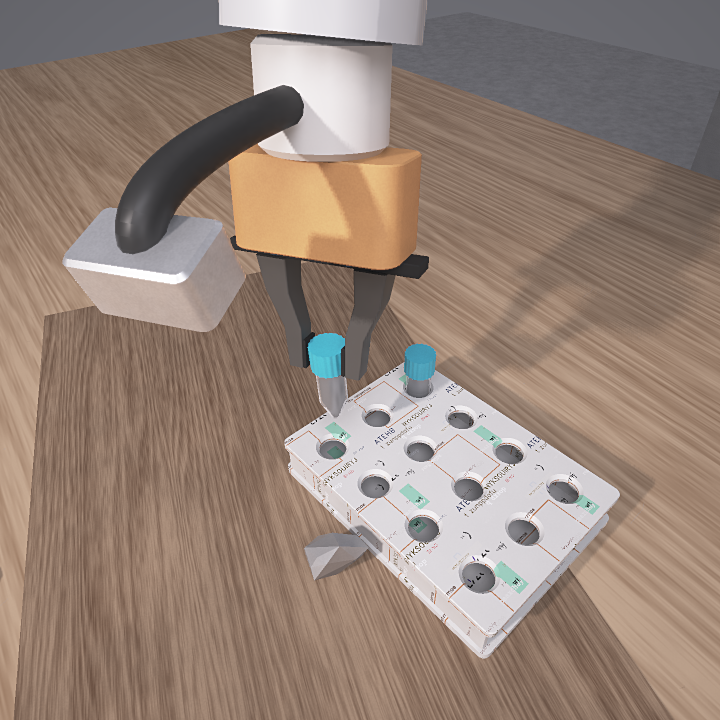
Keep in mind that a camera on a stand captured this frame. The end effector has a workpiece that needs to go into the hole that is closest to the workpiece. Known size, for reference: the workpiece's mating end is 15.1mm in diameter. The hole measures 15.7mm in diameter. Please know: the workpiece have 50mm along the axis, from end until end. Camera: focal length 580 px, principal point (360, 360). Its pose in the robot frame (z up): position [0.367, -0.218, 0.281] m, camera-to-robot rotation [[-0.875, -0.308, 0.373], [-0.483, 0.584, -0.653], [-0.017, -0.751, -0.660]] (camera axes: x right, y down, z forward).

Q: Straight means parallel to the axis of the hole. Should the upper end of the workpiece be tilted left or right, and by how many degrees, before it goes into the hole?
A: Right, 2 degrees

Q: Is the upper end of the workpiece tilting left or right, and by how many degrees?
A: Left, 2 degrees

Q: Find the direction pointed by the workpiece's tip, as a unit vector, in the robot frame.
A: [-0.04, -0.01, -1.00]

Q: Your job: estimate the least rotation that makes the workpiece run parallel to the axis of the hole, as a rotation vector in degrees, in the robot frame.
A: [1, -2, 0]
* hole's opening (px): (332, 446)
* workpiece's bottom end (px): (335, 416)
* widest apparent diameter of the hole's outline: 27 px
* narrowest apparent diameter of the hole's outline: 21 px
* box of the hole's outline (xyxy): [319, 435, 346, 456]
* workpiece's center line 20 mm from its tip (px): (332, 389)
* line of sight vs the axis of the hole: 40 degrees
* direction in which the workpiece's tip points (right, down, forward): [0.06, 0.76, 0.65]

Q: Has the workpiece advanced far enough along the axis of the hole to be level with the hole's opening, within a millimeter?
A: no
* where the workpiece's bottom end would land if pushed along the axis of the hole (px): (337, 447)
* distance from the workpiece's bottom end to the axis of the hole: 3.2 mm
